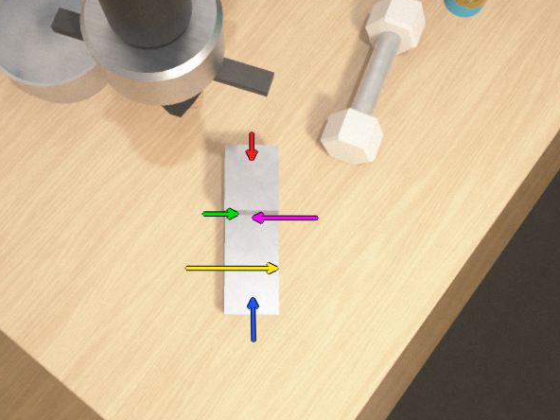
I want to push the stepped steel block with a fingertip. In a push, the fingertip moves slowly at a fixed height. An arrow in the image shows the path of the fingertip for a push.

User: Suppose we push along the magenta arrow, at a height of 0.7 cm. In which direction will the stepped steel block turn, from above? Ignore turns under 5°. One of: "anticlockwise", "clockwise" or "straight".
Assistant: straight
